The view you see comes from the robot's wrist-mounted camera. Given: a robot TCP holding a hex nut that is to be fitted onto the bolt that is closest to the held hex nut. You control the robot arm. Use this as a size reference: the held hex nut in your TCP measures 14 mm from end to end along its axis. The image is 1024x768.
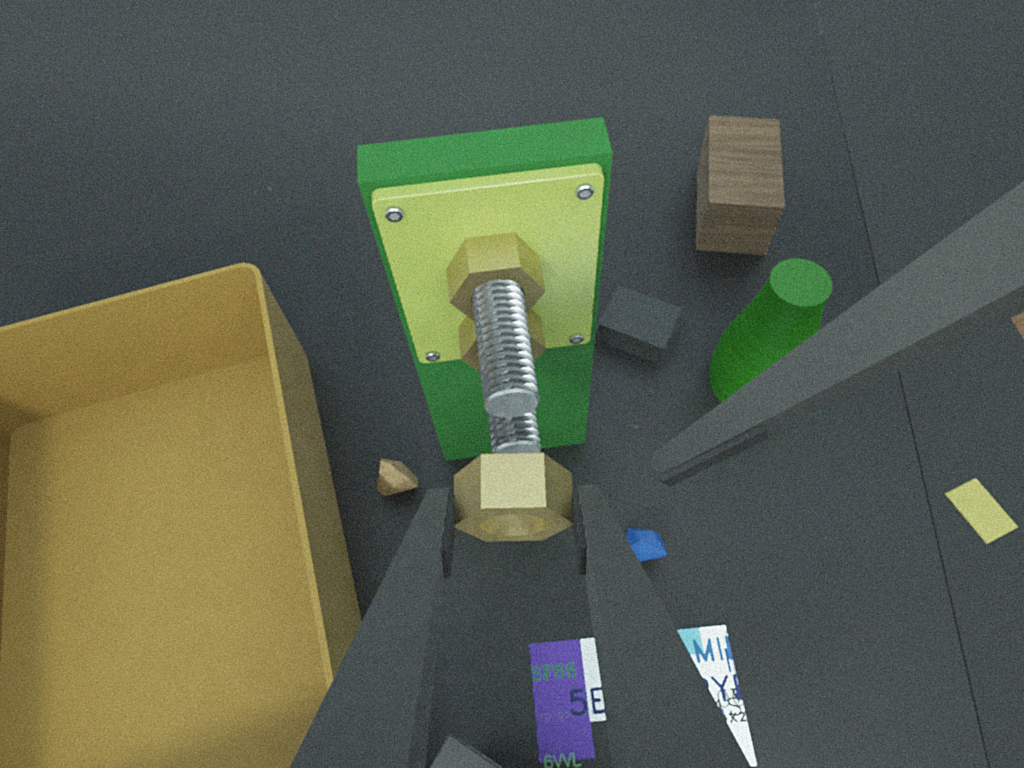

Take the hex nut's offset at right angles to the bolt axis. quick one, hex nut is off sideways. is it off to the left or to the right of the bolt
to the left
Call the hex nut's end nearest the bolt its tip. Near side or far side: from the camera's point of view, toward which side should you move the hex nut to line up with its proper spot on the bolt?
Far side
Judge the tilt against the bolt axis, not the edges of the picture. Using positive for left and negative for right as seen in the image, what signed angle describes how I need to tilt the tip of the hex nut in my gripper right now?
6°
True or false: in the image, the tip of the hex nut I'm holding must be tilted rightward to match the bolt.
False
